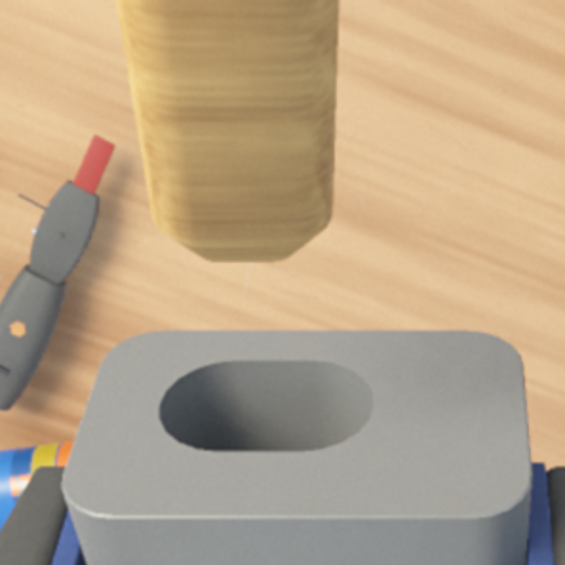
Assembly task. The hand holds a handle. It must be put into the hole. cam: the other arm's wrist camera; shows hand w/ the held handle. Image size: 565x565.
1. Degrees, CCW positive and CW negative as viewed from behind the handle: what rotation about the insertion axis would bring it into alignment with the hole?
-7°
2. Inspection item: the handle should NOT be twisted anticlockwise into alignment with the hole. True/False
True
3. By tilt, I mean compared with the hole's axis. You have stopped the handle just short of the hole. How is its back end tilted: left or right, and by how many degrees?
Right, 3°
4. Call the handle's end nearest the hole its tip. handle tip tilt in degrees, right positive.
-3
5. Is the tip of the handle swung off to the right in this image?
No.
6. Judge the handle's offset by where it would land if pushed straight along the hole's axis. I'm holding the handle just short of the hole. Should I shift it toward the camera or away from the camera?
I should shift it away from the camera.
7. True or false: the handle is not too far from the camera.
True
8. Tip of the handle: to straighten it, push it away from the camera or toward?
Toward
